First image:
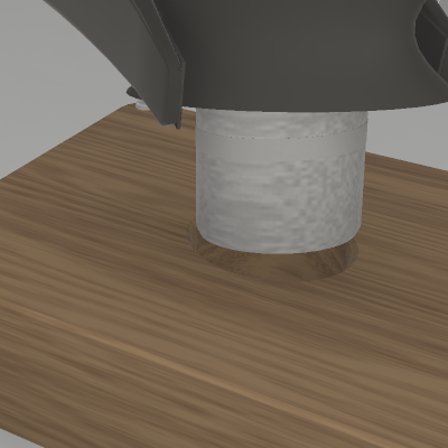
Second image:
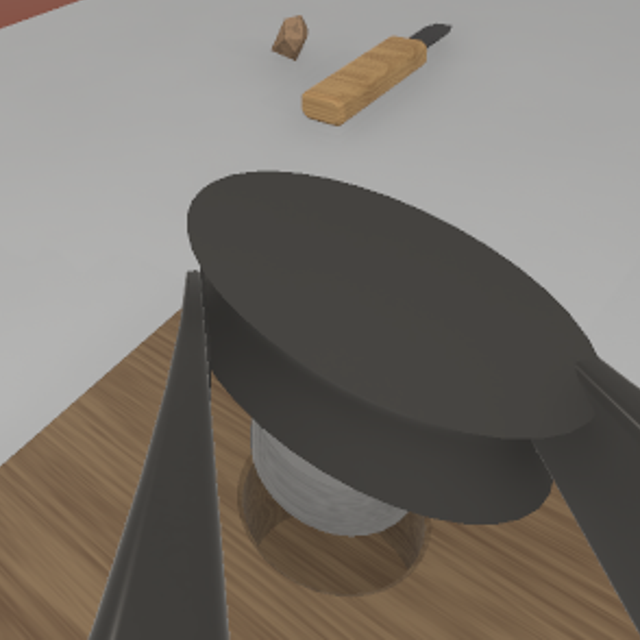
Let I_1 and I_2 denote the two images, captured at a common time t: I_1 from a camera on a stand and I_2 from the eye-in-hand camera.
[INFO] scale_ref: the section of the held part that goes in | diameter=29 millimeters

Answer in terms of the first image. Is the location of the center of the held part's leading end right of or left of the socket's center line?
Right
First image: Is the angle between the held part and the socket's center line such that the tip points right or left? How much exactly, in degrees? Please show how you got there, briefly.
Tip at [276, 229]
30 mm back along its center line: [281, 62]
If it were straight, that would be at [304, 69]
The difference has a component of 24.0 px left
At about 6.08 px/mm, that's 24.0 / 6.08 = 3.9 mm
Its tail end leans asin(3.9 / 30) = 7° that way, so its tip points right
Final answer: Right, 7°
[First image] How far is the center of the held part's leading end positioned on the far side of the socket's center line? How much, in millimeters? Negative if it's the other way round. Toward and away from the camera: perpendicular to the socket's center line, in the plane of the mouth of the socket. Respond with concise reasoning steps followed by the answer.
The first image: tip at [276, 229], socket at [271, 239]
The second image: tip at [333, 451], socket at [330, 499]
Let g be the gap along the axis, d the offset away from the first image's camera, and s the offset to the right in the first image
s ≈ 0.7 mm
In the first image it looks 1.9 mm out along the axis: 0.89 g + 0.45 d = 1.9
In the second image it looks 7.6 mm out along the axis: 0.59 g - 0.79 d + 0.16 s = 7.6
Solving: g = 5.0 mm, d = -5.7 mm
Final answer: -5.7
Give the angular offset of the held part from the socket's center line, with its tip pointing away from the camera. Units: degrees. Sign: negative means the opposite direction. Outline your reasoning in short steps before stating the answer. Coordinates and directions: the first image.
If it were straight, the held part would be seen about 64° from end-on
It's seen about 73° from end-on
Its tail end leans 73 - 64 = 9° away from the camera, so its tip points toward the camera
Final answer: -9
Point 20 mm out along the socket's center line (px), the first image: [287, 140]
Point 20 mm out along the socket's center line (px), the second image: [330, 417]
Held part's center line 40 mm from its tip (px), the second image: [362, 306]
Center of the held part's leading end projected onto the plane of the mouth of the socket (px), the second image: [333, 470]
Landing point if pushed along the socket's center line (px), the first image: [272, 253]
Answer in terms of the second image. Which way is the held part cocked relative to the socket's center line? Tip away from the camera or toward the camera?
Away
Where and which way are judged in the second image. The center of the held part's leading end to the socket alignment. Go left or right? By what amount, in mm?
Left, 0.4 mm
